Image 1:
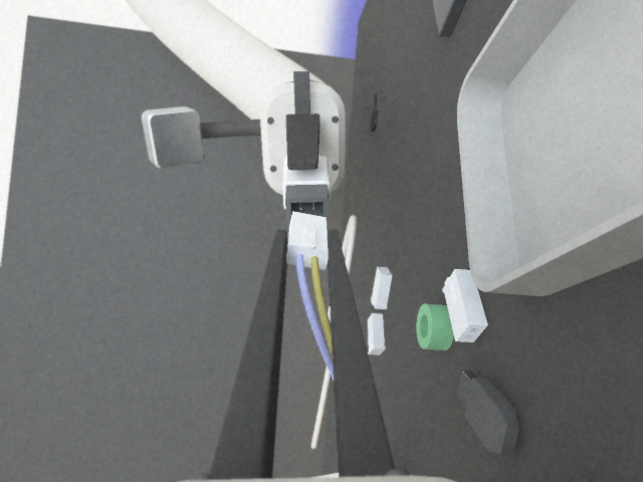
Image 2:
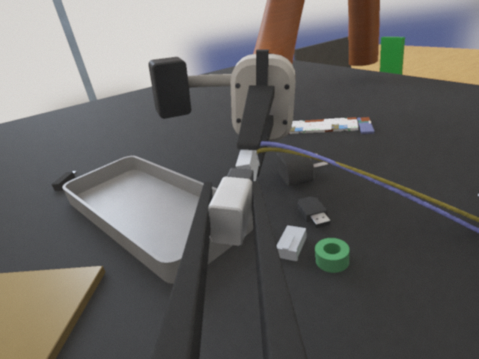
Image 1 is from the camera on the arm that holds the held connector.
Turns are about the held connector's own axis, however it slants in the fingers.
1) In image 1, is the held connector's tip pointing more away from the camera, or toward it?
Away
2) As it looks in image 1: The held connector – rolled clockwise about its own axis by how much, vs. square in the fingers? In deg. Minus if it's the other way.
13
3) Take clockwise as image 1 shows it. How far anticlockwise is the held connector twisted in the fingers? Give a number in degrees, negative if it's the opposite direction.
-13
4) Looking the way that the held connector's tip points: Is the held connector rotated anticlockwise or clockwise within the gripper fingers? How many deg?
Clockwise, 13°
